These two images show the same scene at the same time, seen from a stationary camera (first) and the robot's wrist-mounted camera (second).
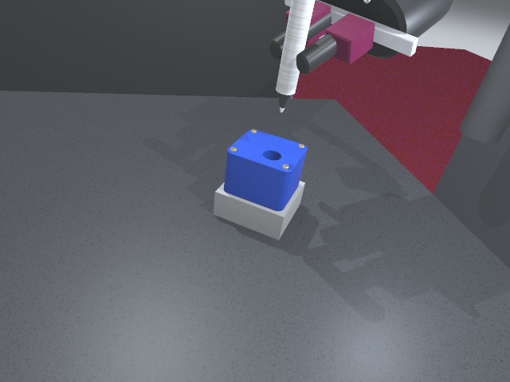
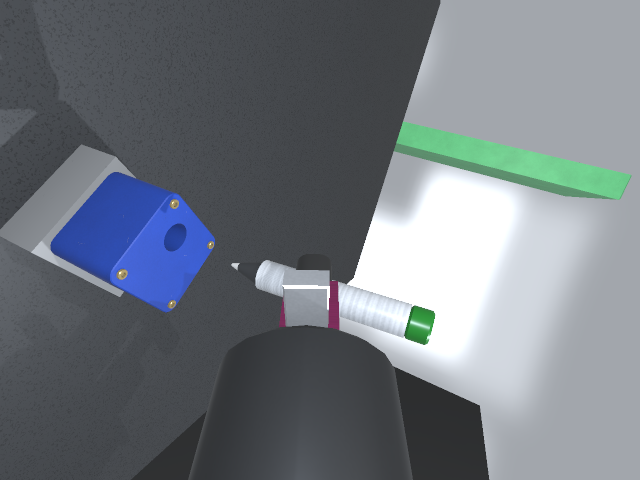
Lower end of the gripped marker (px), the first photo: (281, 112)
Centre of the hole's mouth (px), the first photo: (272, 155)
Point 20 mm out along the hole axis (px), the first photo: (275, 133)
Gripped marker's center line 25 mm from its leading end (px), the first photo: (287, 80)
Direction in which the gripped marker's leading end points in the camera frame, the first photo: [-0.13, 0.75, 0.64]
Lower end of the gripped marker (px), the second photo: (232, 264)
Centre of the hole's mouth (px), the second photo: (175, 237)
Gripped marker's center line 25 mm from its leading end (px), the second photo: (277, 279)
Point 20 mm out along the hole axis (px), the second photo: (206, 250)
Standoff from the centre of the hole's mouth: 37.1 mm
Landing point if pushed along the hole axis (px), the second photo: (173, 239)
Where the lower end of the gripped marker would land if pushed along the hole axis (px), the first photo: (273, 154)
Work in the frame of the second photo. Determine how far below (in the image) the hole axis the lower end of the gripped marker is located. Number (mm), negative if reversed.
+1.4
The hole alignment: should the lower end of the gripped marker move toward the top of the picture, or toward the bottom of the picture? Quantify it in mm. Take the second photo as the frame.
1.4 mm up
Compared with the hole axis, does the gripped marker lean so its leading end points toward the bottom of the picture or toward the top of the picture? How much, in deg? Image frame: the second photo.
5° down
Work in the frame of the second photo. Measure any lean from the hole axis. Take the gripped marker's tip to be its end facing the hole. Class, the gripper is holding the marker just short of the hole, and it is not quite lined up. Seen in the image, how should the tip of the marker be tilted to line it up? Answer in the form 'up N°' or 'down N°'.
up 5°
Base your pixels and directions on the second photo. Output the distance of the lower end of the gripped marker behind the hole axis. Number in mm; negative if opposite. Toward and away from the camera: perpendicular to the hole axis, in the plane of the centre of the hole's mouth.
-1.1
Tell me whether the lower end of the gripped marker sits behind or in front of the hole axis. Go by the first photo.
Behind
